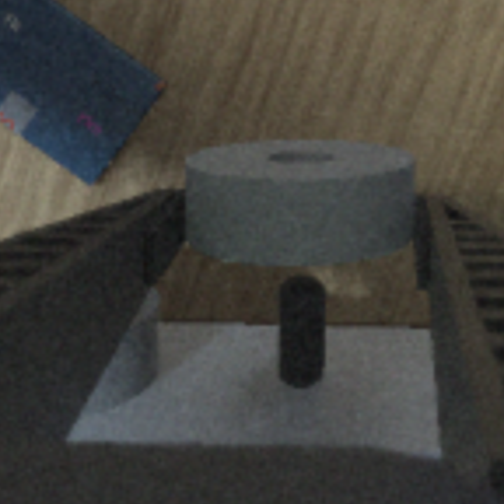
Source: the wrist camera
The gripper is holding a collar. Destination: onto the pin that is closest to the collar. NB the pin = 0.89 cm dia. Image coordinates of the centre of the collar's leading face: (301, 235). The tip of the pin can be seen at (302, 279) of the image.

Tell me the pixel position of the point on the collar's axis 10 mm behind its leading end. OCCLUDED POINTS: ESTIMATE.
(301, 180)
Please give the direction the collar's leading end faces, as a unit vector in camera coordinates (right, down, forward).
[-0.01, 1.00, 0.09]
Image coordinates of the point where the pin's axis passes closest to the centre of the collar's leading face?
(303, 220)
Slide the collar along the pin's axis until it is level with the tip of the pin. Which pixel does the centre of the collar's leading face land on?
(300, 297)
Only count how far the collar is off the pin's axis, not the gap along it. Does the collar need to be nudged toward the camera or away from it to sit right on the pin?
Away from it
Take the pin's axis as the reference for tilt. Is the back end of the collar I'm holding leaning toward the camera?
No.
